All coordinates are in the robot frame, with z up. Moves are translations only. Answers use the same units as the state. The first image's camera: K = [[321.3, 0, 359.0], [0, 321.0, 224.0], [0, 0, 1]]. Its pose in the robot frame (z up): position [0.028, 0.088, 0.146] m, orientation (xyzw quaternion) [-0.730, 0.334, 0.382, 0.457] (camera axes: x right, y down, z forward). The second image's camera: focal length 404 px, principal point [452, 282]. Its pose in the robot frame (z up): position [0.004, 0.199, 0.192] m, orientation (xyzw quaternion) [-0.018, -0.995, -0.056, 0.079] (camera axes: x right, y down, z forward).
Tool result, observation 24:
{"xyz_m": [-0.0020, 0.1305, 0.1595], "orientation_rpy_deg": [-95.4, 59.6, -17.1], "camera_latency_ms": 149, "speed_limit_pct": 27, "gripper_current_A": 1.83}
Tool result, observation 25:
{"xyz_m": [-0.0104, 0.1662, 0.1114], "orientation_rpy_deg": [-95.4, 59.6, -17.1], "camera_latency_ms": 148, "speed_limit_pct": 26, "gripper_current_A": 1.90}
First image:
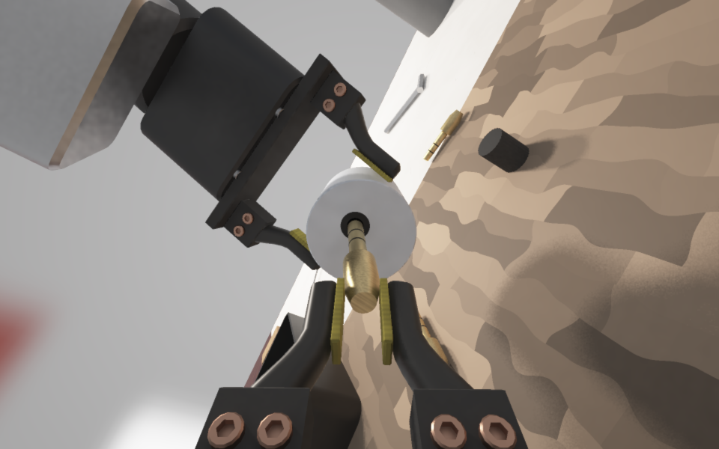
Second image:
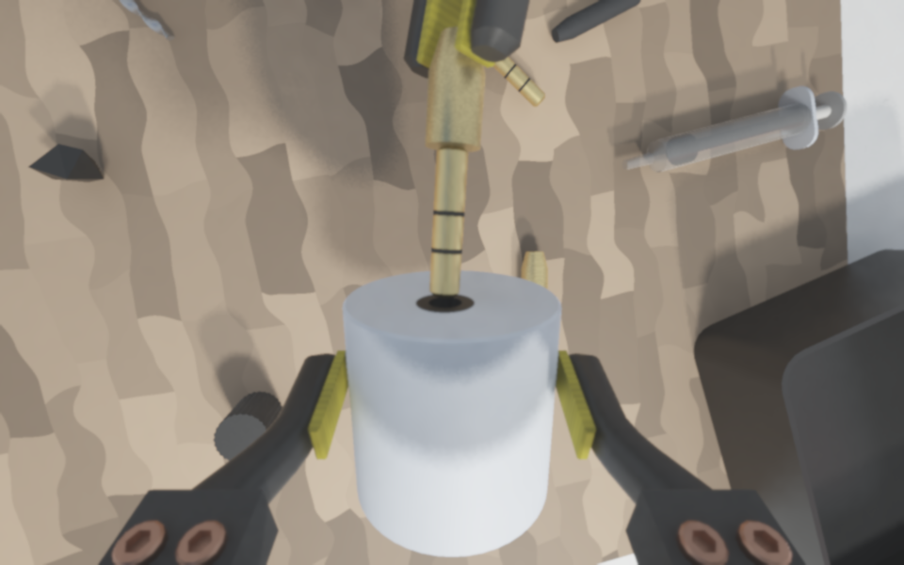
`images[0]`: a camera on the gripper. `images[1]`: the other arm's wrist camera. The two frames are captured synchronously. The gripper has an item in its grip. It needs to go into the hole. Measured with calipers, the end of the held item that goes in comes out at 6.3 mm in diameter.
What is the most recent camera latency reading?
148 ms

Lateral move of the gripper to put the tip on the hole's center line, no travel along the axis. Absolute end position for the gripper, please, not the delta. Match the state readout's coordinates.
[-0.0106, 0.1662, 0.1113]

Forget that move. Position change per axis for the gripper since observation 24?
[-0.0084, 0.0357, -0.0481]

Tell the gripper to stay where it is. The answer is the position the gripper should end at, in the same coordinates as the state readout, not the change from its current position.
[-0.0104, 0.1662, 0.1114]
